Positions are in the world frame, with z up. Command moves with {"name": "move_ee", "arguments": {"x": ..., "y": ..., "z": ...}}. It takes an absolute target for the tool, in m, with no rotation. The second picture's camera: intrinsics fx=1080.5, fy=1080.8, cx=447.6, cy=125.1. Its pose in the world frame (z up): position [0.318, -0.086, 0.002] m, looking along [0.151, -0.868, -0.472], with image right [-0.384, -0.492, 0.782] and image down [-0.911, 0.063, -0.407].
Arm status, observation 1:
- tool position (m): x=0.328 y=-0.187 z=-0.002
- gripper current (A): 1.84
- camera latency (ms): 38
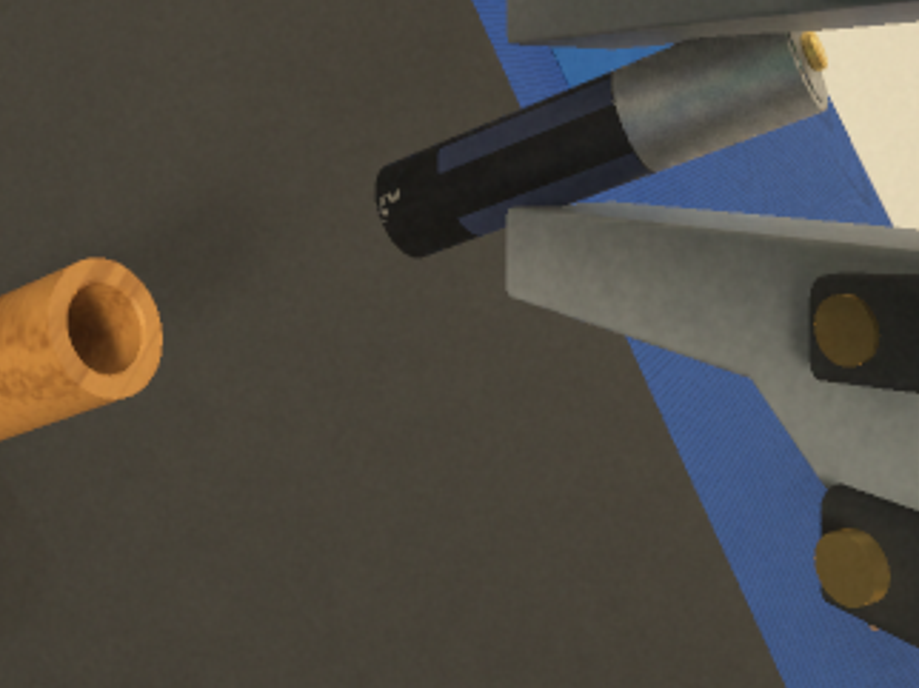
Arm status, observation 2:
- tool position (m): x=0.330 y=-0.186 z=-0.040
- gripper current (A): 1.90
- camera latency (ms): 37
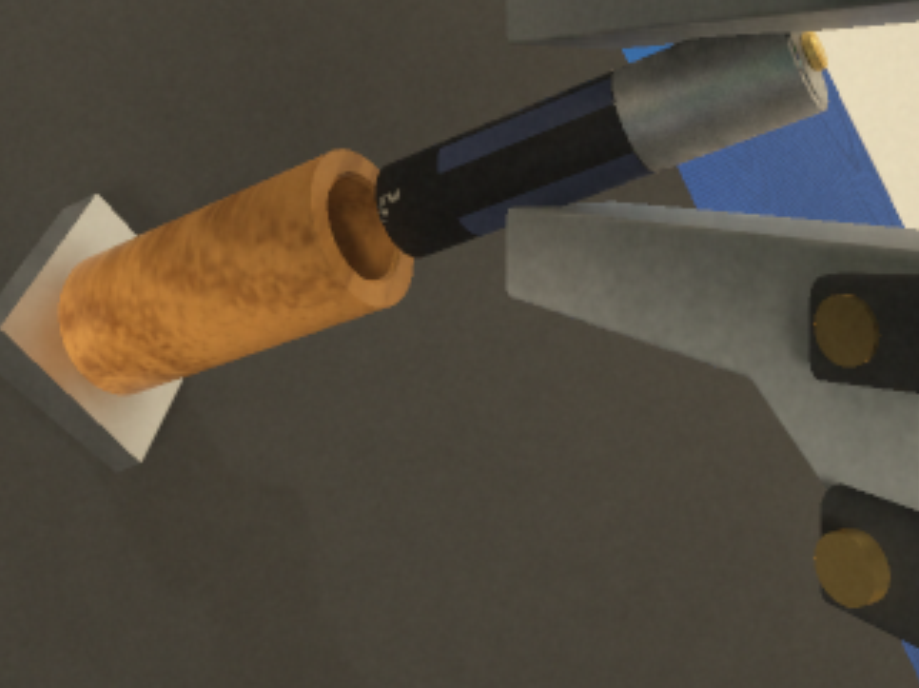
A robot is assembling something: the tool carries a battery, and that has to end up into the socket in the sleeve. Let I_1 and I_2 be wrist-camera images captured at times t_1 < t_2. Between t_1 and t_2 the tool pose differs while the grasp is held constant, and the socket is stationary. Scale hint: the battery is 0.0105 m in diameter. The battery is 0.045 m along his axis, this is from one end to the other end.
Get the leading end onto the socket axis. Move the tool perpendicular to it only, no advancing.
{"name": "move_ee", "arguments": {"x": 0.330, "y": -0.182, "z": -0.040}}
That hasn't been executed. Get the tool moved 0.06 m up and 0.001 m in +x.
{"name": "move_ee", "arguments": {"x": 0.331, "y": -0.186, "z": 0.020}}
